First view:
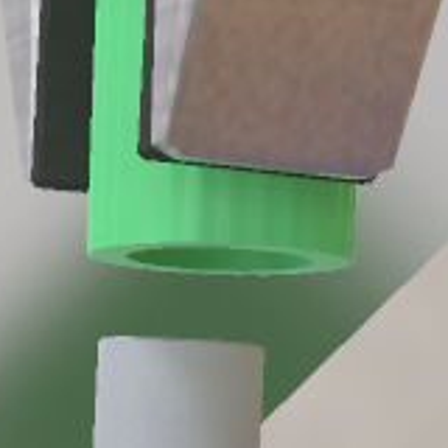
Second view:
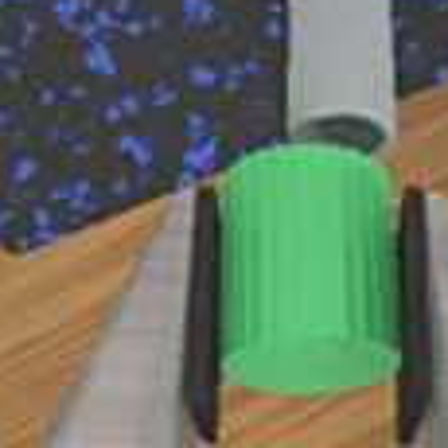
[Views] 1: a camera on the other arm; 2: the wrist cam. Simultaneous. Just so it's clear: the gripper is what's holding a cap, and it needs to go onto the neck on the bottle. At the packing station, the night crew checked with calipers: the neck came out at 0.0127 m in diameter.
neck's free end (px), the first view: [181, 341]
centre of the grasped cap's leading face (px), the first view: [219, 259]
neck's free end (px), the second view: [342, 138]
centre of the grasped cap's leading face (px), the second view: [304, 187]
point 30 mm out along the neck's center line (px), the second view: [347, 383]
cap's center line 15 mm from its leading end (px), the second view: [309, 308]
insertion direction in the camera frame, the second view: [0.00, -0.89, 0.46]
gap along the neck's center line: 6.1 mm
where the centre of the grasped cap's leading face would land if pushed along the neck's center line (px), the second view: [304, 142]
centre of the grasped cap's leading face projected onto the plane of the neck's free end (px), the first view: [215, 341]
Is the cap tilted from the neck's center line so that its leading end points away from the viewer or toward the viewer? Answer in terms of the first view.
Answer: toward
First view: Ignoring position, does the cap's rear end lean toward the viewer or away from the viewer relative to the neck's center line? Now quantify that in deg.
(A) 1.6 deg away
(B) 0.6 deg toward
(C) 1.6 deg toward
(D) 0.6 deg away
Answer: A
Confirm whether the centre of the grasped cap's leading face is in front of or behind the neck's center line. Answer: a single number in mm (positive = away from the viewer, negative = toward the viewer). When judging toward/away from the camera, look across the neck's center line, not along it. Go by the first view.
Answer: -3.7
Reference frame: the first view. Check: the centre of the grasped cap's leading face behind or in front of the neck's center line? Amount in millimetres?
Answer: in front, 3.7 mm
